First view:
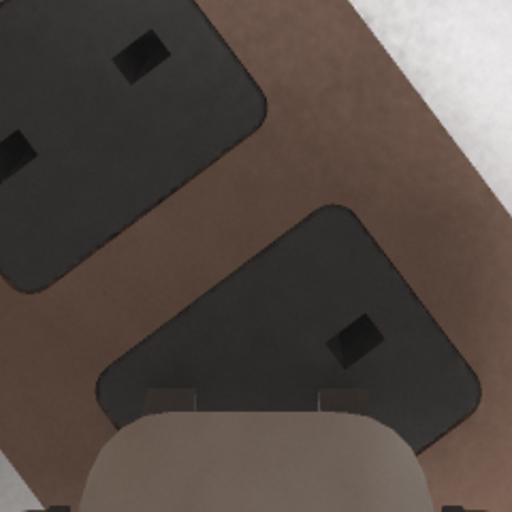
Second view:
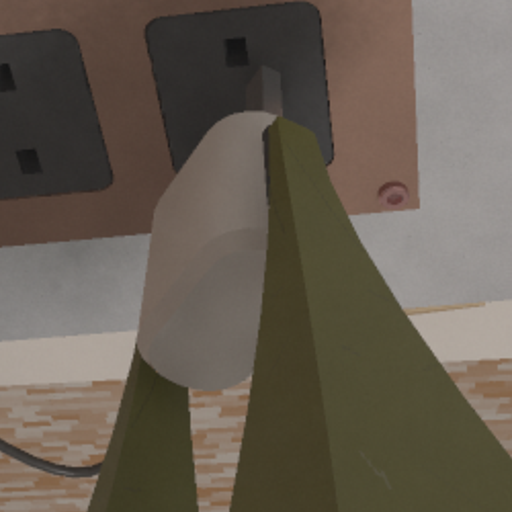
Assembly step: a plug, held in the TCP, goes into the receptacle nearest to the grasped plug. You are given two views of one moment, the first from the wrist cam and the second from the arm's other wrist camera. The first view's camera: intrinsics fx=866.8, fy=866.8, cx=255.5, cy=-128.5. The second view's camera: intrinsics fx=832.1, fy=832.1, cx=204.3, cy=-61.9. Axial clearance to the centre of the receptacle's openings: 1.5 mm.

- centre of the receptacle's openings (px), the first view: [288, 391]
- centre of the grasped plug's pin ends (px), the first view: [257, 402]
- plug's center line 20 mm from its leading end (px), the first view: [256, 509]
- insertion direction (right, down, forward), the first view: [0.00, 0.01, 1.00]
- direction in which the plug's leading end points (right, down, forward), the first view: [0.00, 0.04, 1.00]
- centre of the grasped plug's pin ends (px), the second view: [235, 117]
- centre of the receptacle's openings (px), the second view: [243, 97]
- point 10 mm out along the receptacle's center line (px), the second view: [244, 130]
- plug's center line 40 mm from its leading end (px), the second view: [230, 280]
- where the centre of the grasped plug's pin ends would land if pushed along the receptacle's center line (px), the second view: [234, 112]
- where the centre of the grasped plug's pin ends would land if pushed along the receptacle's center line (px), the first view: [257, 395]
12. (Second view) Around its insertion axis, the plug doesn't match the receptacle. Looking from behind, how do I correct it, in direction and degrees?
Counter-clockwise by 37.0°
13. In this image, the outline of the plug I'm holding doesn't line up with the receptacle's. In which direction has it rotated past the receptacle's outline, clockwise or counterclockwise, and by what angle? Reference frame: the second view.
Clockwise, 37.0°.
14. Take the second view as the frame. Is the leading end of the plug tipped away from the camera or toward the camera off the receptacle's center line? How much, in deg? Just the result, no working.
away, 0.9°
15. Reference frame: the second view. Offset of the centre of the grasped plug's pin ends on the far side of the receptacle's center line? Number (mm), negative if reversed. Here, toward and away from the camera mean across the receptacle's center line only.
3.7
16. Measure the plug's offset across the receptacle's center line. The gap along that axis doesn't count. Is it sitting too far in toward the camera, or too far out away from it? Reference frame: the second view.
Too far out away from it
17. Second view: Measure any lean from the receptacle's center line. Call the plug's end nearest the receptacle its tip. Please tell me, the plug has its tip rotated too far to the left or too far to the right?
Too far to the right.
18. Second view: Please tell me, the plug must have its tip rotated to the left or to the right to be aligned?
To the left.
